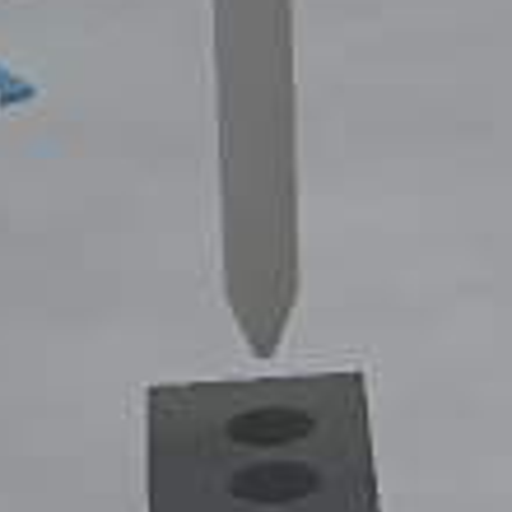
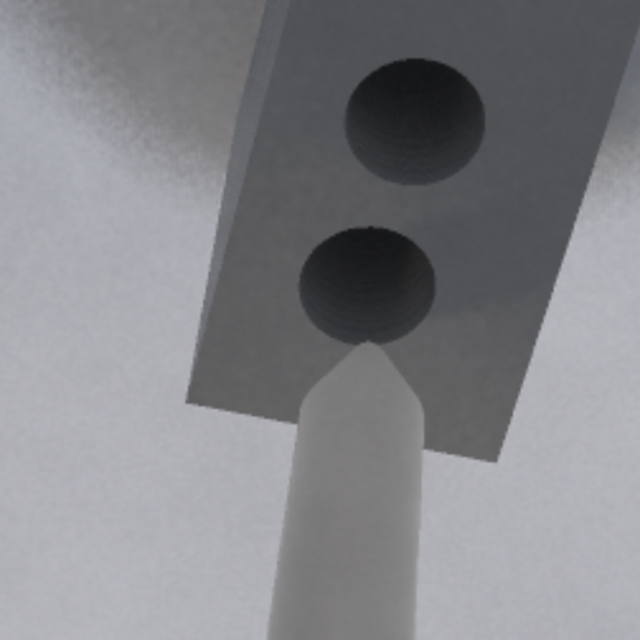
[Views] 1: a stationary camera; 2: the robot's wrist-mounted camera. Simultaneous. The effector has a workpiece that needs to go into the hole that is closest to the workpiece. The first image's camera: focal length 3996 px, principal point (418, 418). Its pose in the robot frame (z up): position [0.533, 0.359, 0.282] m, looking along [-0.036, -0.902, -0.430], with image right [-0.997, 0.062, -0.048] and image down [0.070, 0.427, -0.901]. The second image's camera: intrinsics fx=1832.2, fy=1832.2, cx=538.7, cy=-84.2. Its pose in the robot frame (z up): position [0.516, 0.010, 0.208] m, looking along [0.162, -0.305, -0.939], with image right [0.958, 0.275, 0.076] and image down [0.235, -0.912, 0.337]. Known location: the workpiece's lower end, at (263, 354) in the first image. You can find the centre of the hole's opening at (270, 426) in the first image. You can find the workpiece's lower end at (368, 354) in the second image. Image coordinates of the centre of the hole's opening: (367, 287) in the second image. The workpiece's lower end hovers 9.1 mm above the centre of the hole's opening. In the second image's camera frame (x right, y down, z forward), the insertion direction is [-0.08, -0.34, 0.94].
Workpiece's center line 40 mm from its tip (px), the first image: (253, 25)
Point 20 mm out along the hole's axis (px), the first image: (259, 269)
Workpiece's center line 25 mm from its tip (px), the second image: (345, 592)
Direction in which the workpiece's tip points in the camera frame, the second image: [-0.03, -0.37, 0.93]
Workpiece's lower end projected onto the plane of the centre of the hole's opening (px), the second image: (369, 289)
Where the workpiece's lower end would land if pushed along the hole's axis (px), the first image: (269, 425)
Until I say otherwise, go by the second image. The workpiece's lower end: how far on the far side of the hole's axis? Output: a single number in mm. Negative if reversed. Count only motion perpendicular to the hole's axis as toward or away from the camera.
0
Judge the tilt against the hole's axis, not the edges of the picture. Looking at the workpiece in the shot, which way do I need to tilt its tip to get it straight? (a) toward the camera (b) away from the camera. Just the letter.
b
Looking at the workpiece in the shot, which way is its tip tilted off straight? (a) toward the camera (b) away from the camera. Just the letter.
a
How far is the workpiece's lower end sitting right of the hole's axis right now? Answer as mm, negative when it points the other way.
0
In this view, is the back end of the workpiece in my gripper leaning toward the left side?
Yes
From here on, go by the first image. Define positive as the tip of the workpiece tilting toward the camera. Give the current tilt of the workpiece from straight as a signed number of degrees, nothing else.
3
